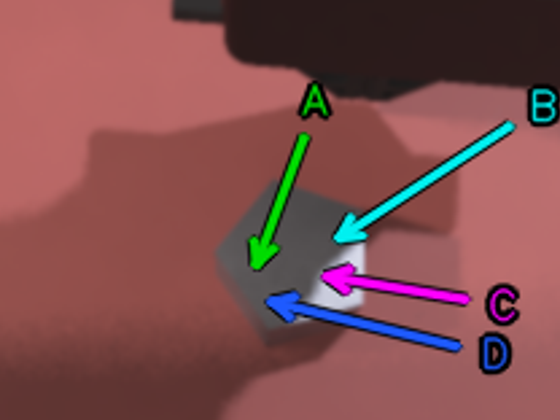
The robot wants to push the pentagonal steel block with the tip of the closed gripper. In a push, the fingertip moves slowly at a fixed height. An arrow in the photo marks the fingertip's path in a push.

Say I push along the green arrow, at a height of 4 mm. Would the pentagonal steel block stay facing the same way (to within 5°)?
No.
